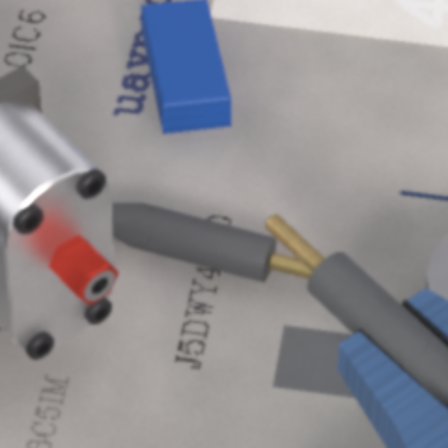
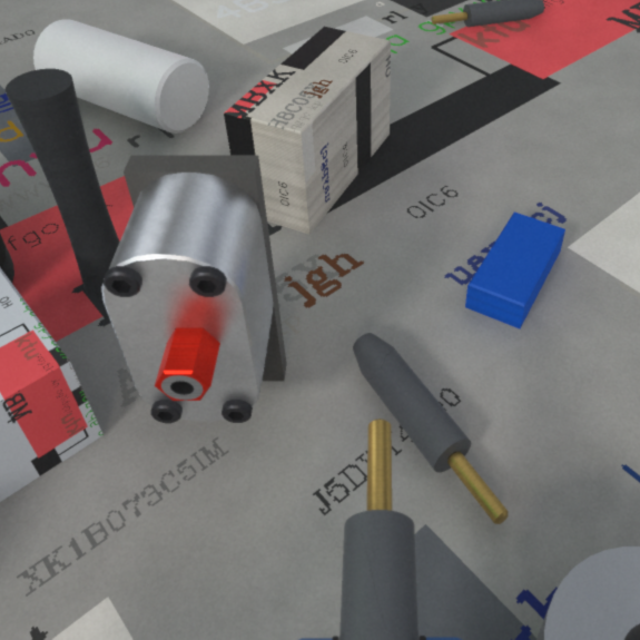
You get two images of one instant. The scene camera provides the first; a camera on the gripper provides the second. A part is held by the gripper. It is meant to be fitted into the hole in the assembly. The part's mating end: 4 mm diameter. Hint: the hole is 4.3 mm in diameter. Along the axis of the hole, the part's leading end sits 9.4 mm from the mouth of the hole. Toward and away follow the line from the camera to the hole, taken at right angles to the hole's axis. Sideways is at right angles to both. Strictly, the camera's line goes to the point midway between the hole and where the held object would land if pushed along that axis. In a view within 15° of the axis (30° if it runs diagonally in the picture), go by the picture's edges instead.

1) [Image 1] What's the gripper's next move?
Move the part 33.5 mm toward the bottom of the picture and 14.3 mm toward the viewer. Then push it straight in.
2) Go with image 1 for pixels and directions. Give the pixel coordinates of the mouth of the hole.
[99, 285]
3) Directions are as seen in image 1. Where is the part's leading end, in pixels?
[270, 220]
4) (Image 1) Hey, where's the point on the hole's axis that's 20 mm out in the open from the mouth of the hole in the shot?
[160, 348]
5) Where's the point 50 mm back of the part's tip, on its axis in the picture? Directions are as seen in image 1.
[435, 373]
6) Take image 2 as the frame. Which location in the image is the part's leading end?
[379, 423]
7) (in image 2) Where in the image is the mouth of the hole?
[182, 387]
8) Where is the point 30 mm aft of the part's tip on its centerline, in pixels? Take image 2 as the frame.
[379, 611]
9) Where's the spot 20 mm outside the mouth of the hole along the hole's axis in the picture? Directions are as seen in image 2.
[155, 490]
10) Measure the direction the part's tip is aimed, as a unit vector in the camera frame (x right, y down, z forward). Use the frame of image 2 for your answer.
[-0.01, -0.65, 0.76]
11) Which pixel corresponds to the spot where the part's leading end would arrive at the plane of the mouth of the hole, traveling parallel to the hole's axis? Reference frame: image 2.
[379, 378]
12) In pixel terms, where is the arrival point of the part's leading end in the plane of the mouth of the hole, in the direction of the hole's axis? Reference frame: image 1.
[241, 193]
